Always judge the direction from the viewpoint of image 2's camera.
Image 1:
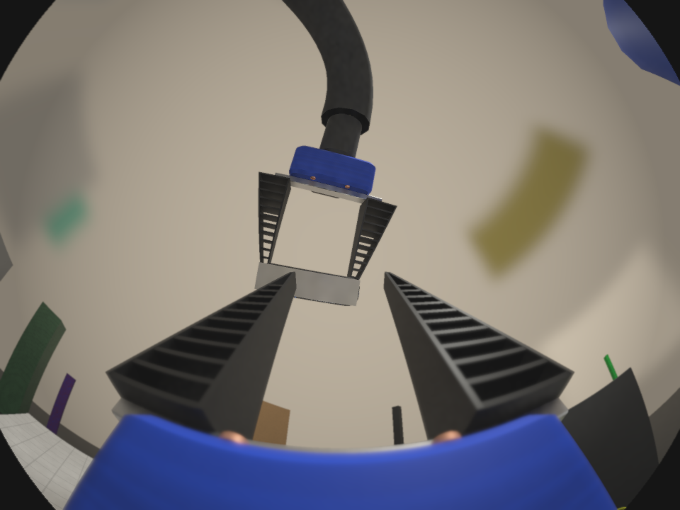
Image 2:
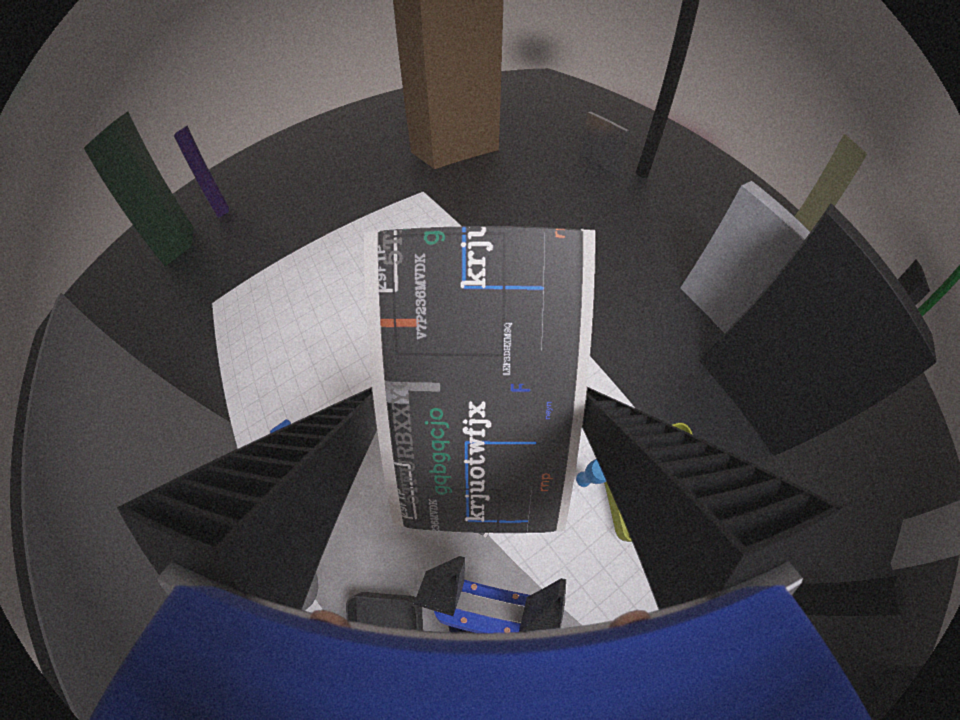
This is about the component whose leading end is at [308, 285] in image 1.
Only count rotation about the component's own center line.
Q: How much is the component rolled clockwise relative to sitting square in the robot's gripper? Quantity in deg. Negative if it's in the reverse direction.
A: 2
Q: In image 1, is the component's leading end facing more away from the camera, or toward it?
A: Toward
